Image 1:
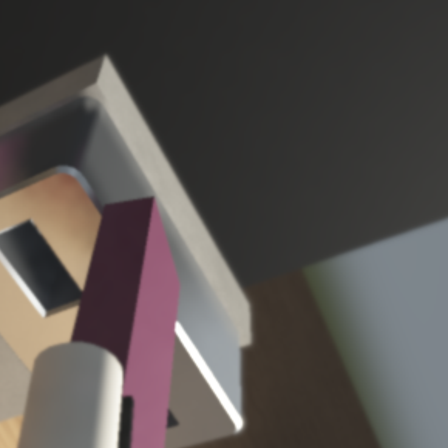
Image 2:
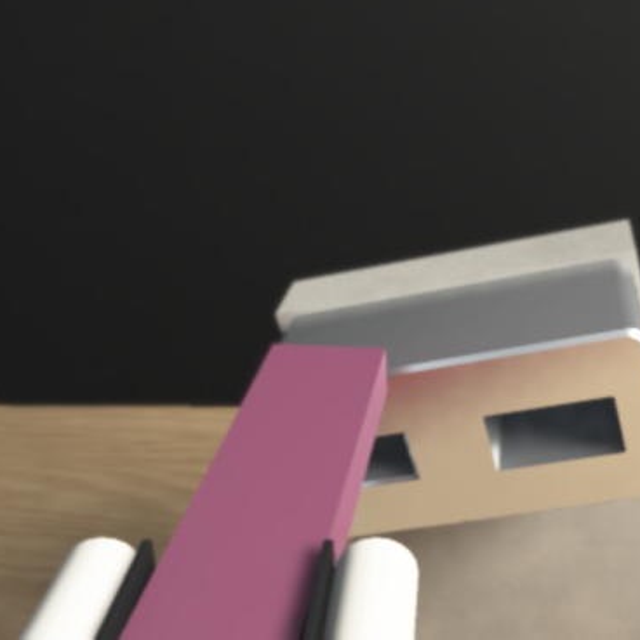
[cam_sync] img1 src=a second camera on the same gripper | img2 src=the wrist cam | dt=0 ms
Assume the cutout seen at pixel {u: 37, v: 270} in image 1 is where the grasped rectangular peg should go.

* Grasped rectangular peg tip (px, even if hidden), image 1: [143, 243]
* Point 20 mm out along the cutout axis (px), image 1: [18, 332]
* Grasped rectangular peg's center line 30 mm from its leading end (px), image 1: [126, 344]
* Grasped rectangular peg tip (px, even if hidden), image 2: [331, 366]
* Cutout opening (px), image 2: [357, 464]
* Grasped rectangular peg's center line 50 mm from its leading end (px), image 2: [257, 555]
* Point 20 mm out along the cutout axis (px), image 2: [337, 532]
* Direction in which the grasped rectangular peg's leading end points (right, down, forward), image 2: [0.08, -0.35, 0.93]
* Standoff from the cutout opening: 2.1 mm
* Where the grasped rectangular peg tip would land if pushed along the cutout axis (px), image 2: [333, 360]
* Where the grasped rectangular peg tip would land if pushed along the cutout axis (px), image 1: [144, 238]
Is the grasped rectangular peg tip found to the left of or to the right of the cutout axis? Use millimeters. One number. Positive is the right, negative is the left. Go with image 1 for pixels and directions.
20.5
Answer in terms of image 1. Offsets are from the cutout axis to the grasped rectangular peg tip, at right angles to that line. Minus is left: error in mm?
20.5 mm
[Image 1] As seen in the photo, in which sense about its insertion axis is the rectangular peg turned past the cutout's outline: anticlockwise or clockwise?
clockwise
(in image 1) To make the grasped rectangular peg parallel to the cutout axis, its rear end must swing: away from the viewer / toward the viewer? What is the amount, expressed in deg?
Toward, 0.6 deg
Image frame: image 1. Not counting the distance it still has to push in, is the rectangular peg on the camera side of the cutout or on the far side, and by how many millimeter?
On the camera side, 15.0 mm.
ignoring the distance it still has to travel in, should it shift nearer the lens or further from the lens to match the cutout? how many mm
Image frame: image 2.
further from the lens, 22.5 mm
